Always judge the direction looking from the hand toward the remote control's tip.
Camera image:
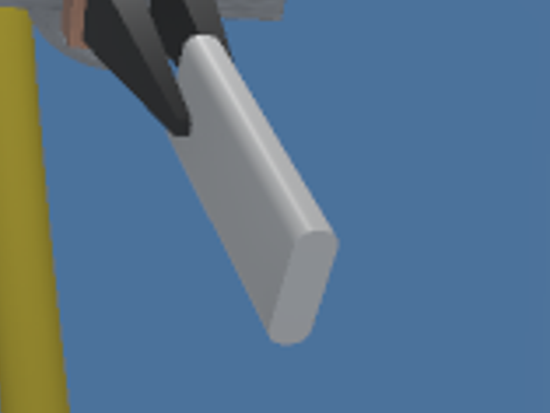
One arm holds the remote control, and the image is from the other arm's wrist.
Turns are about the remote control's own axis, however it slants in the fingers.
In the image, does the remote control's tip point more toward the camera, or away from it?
toward

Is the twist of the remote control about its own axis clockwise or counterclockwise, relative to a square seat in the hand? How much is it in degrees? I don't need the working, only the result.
4° counterclockwise
